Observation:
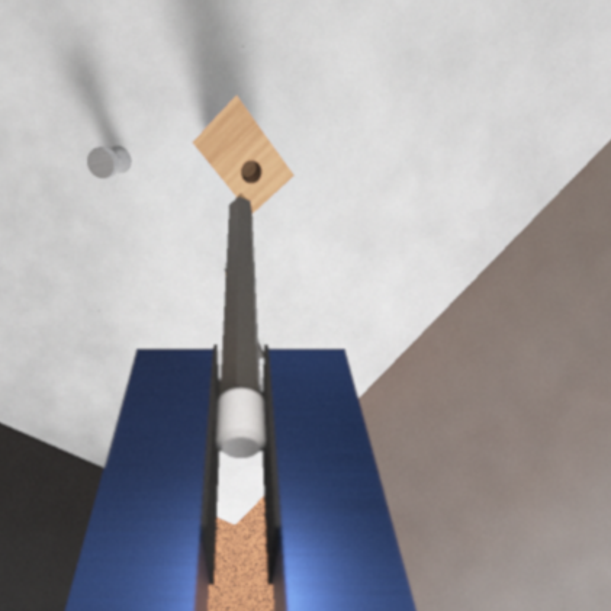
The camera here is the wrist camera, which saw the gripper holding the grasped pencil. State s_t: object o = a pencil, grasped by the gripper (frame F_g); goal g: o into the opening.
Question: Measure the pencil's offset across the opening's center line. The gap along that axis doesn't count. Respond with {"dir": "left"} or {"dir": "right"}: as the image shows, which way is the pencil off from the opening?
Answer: {"dir": "left"}

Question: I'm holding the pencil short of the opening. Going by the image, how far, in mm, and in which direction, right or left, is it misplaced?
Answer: 5.6 mm, left

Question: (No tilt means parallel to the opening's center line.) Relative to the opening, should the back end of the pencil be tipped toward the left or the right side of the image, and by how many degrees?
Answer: Toward the right side, 2 degrees

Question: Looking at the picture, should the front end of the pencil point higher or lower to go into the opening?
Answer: lower

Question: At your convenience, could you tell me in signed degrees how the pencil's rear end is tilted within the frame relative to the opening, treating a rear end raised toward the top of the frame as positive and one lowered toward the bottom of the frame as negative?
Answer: -15°

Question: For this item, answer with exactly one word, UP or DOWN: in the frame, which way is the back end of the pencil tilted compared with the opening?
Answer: DOWN

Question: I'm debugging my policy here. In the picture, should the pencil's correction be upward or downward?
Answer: Upward
